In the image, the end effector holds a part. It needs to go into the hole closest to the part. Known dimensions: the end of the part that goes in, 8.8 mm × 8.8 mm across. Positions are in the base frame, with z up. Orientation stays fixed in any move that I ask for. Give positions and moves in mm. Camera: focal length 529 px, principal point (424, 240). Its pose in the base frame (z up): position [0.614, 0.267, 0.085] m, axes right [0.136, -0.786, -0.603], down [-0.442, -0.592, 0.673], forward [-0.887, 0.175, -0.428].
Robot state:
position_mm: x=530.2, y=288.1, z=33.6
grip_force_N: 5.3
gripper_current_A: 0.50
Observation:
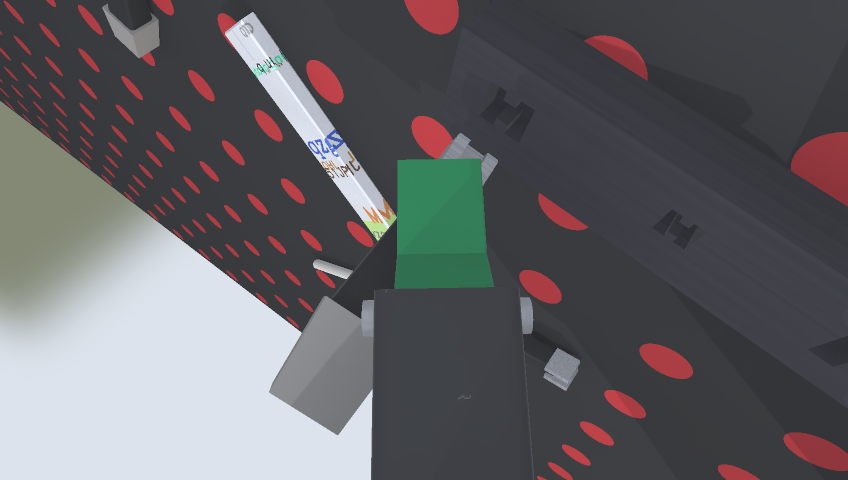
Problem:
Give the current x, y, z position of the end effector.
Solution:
x=530.2, y=288.1, z=33.6

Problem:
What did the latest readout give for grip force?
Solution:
5.3 N

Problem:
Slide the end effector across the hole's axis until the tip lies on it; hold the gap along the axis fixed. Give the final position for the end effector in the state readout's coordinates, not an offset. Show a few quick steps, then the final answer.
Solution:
Now at x=530.2, y=288.1, z=33.6
Move by x=2.0, y=0.1, z=0.0
x: 530.2 + 2.0 = 532.2
y: 288.1 + 0.1 = 288.2
z: 33.6 + 0.0 = 33.6
Final answer: x=532.2, y=288.2, z=33.6
